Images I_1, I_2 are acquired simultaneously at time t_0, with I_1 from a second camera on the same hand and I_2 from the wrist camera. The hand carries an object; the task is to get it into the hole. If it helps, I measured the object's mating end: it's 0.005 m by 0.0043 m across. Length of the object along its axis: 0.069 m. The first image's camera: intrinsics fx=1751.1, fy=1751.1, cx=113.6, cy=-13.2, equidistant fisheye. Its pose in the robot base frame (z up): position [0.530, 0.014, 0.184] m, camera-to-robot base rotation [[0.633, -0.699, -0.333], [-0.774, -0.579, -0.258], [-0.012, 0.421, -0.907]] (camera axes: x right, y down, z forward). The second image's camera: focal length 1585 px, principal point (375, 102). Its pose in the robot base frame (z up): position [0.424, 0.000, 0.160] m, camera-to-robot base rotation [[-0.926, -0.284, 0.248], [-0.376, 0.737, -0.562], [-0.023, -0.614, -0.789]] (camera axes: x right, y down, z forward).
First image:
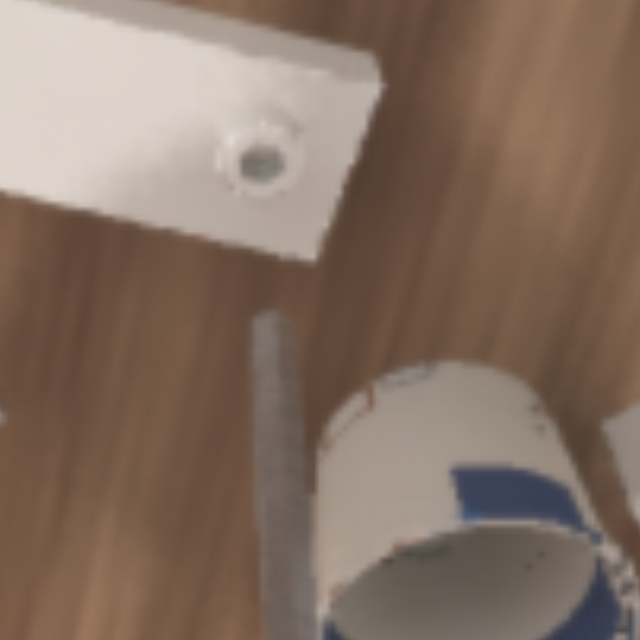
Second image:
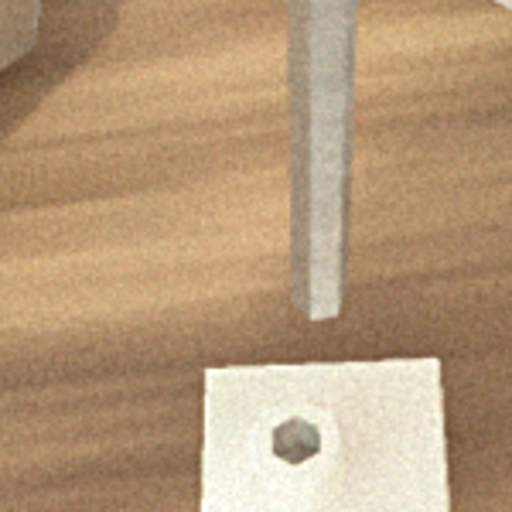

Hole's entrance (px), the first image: (261, 163)
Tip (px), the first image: (271, 327)
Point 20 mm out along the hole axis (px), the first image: (273, 262)
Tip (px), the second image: (319, 298)
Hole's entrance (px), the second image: (295, 440)
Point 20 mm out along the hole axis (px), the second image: (281, 341)
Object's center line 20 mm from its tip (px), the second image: (320, 165)
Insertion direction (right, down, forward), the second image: [0.02, 0.61, 0.79]
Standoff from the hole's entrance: 26.1 mm
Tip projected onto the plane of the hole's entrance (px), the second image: (333, 432)
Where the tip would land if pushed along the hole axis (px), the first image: (256, 192)
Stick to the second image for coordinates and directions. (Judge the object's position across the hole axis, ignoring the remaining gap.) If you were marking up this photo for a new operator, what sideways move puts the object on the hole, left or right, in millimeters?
Left, 3.8 mm
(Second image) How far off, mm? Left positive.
-3.8 mm
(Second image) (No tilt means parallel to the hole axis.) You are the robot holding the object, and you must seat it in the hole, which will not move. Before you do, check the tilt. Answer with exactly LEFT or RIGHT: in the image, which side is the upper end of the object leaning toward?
RIGHT
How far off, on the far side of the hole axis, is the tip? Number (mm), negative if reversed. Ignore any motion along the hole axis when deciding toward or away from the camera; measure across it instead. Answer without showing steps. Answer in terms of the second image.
0.3
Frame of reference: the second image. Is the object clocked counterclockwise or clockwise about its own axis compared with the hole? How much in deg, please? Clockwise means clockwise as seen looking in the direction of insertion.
Clockwise, 20°
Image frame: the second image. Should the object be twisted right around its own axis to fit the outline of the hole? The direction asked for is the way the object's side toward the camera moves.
Yes
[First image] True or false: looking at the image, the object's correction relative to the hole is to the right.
True
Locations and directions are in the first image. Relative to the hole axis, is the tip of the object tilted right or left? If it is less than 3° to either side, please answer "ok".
ok
